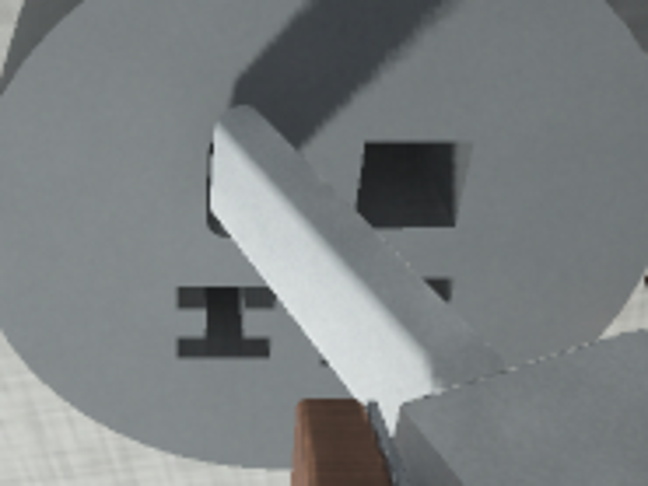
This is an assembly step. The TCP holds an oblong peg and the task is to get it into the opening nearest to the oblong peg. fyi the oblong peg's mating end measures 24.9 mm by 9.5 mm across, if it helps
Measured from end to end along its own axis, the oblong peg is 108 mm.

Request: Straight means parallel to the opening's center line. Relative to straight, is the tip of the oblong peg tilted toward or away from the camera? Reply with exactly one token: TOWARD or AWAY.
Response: TOWARD
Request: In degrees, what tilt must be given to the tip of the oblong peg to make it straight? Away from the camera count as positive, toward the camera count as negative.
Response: +3.6°
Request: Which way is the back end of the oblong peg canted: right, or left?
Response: It's canted right.
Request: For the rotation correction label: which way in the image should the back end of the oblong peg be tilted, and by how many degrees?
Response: Left, 21.5°
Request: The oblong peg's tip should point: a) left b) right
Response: b
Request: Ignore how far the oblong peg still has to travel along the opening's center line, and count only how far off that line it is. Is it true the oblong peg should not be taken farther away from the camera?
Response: No
